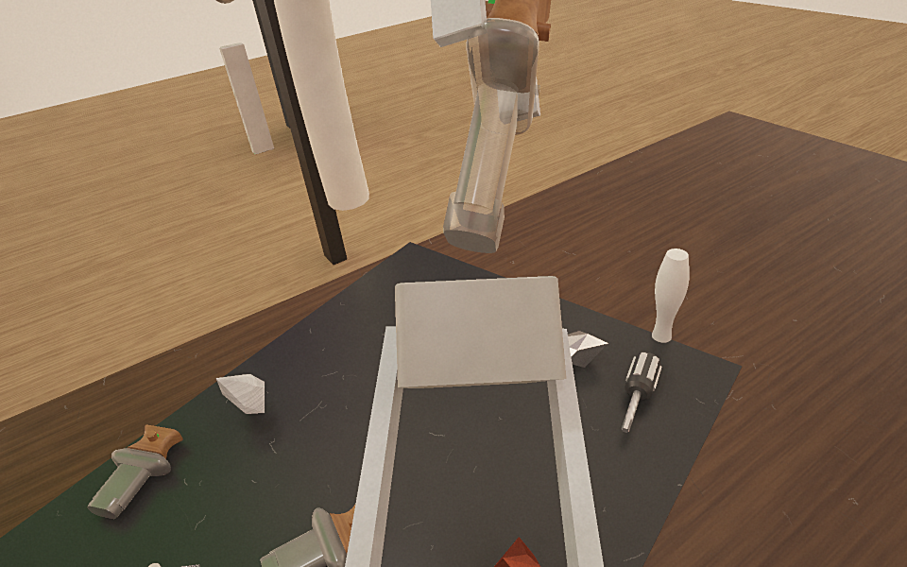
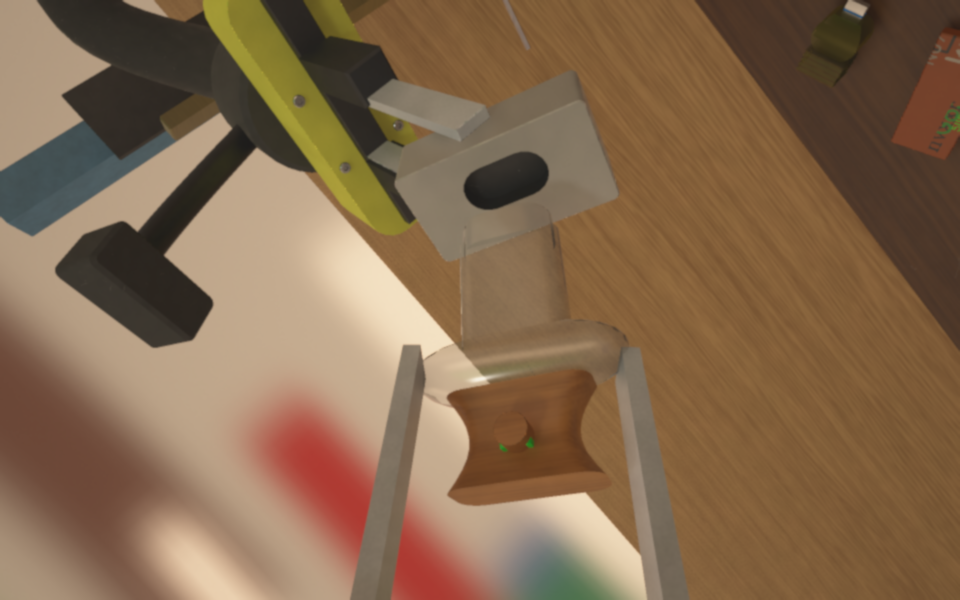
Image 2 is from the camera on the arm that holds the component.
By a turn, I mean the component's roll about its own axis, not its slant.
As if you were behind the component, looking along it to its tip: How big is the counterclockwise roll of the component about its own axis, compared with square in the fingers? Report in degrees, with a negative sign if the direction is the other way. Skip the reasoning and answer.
17
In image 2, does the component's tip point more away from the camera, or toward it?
Away
